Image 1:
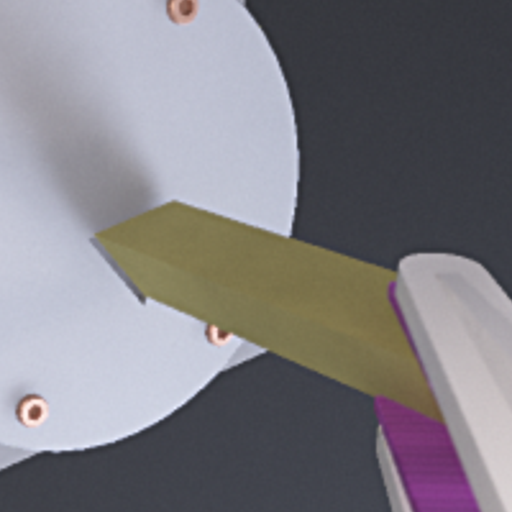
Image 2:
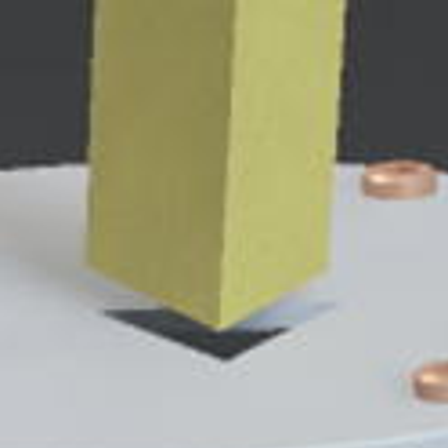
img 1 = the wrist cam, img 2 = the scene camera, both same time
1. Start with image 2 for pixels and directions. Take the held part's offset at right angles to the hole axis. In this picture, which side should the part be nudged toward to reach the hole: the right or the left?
It should be nudged toward the right.
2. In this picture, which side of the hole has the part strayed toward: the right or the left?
It has strayed toward the left.
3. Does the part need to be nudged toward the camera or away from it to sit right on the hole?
Toward it
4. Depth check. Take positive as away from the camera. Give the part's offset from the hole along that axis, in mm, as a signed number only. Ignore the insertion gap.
+2
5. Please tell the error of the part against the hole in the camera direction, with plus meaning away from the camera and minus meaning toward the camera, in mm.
+2 mm
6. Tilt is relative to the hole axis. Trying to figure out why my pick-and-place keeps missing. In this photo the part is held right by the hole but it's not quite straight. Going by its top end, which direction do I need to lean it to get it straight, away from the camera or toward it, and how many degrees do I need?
Away from the camera, 2°
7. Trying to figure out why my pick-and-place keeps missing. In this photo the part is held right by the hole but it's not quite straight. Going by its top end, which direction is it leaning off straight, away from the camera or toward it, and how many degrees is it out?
Toward the camera, 2°
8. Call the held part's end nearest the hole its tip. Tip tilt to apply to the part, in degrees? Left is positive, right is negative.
-4°
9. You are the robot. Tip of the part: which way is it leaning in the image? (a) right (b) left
b
